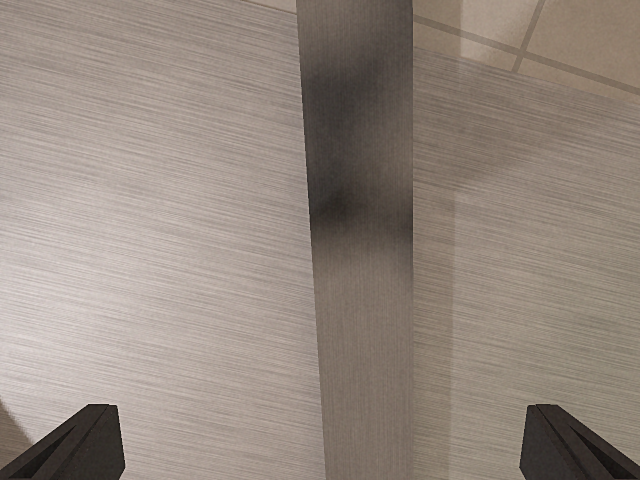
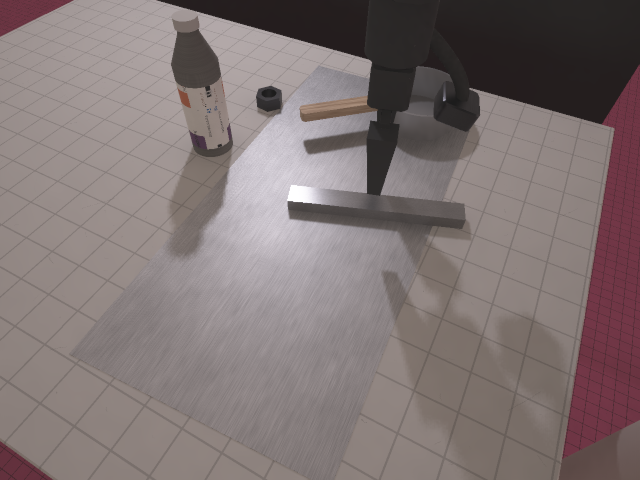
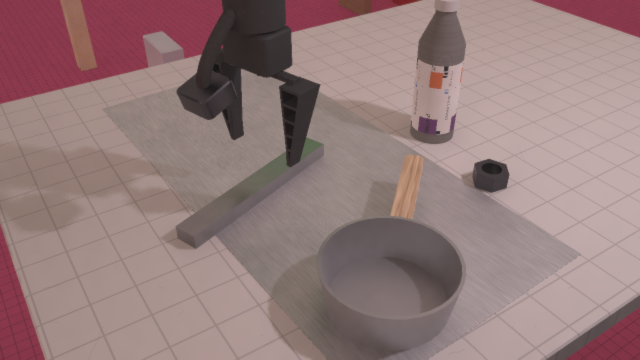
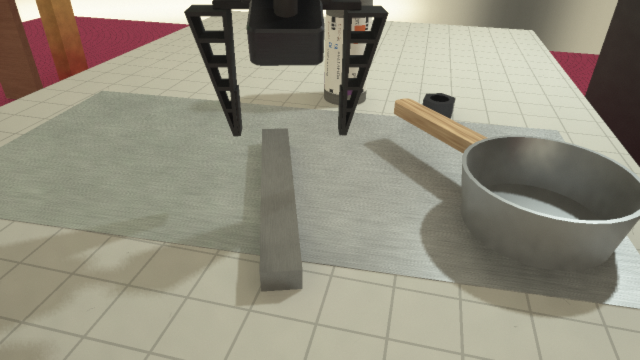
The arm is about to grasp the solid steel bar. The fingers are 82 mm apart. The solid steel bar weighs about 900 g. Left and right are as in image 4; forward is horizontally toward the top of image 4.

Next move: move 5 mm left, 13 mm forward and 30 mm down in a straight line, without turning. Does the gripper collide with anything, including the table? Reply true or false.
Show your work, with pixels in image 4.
Path of the gripper's tip: (290, 132) to (286, 155)
Height above the table: 65 mm to 35 mm
Nothing is in the way.
Answer: false
